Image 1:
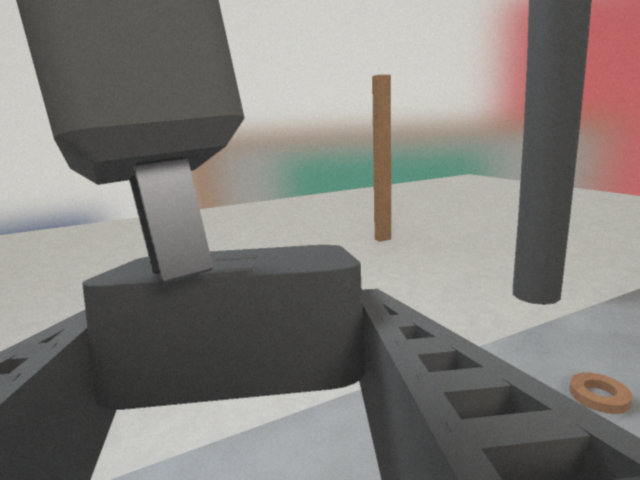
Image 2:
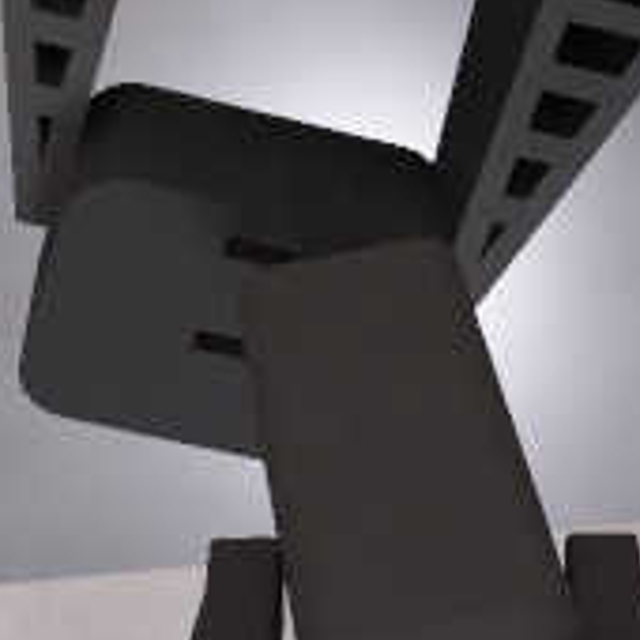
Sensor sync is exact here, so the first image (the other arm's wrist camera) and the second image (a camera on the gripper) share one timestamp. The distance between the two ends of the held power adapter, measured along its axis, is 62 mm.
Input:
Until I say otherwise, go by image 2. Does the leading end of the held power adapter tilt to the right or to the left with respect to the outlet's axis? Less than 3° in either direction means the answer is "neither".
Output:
Left
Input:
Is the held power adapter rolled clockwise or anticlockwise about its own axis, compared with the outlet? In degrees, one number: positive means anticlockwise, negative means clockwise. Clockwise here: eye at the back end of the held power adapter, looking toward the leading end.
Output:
23
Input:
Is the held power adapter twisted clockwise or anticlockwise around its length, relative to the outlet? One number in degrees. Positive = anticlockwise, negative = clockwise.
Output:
23
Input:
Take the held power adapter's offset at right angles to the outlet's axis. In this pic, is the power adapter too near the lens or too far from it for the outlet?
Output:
Too near
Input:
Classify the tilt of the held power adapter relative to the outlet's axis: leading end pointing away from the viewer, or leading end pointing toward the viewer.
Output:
Toward
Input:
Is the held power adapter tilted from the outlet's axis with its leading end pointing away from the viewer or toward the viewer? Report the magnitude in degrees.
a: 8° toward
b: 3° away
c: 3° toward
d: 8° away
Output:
c
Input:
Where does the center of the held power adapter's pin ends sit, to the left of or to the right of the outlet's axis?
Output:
Right
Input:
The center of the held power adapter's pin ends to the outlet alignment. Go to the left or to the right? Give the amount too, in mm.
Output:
Left, 8.8 mm
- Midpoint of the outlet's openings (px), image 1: (233, 264)
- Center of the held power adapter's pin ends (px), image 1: (181, 272)
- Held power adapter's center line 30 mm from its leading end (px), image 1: (128, 58)
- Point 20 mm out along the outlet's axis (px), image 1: (224, 145)
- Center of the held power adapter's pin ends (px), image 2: (327, 240)
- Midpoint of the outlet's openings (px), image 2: (243, 302)
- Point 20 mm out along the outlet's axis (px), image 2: (239, 439)
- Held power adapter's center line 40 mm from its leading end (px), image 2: (405, 550)
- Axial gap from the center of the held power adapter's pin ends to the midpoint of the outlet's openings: 1.0 mm
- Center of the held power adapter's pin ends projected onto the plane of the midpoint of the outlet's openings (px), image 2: (326, 234)
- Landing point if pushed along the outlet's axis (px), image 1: (181, 279)
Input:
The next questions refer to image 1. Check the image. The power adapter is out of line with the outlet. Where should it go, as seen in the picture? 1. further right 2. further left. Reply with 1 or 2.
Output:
1
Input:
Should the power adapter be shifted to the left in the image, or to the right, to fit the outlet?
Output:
It should be shifted to the right.
